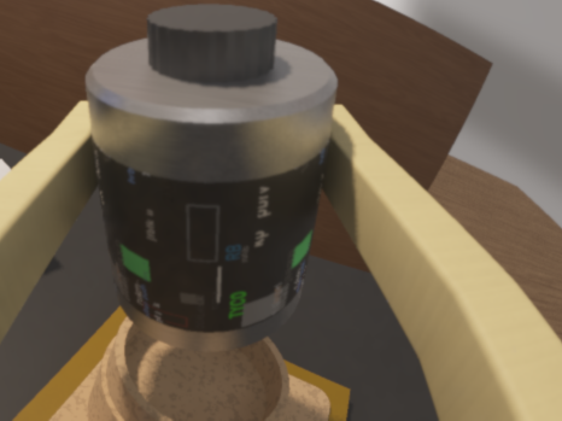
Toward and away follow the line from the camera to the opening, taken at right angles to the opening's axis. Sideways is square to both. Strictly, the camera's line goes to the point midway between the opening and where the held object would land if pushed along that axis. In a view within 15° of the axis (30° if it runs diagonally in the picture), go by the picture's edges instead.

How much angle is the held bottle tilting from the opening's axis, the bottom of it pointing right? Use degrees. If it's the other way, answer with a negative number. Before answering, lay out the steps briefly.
Bottom at (208, 279)
50 mm back along its center line: (210, 157)
If it were straight, that would be at (266, 159)
The difference has a component of 47.9 px left
At about 3.39 px/mm, that's 47.9 / 3.39 = 14.1 mm
Its top leans asin(14.1 / 50) = 16° that way, so its bottom points right
=> +16
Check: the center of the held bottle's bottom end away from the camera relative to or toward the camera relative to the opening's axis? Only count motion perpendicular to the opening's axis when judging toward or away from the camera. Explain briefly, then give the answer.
Bottom at (208, 279), opening at (206, 361)
Gap along the axis ≈ 36.3 mm
Pushed straight in, it lands at (176, 342)
Its miss has a component of 3.4 px away from the camera
Scale that way ≈ 1.8 px/mm
Offset = 3.4 / 1.8 = 1.9 mm
=> Away
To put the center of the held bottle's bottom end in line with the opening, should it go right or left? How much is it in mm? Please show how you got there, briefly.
Bottom at (208, 279), opening at (206, 361)
Gap along the axis ≈ 36.3 mm
Pushed straight in, it lands at (176, 342)
Its miss has a component of 35.7 px left
Scale that way ≈ 2.52 px/mm
Offset = 35.7 / 2.52 = 14.2 mm
=> Right, 14.2 mm
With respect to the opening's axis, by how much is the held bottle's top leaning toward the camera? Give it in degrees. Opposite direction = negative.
+12
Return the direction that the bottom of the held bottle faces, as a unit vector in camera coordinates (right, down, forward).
[0.00, 0.89, 0.45]
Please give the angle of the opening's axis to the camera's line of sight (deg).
43°
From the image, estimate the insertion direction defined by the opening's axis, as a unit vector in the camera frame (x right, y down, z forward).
[-0.34, 0.87, 0.35]
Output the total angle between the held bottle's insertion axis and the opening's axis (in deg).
20°
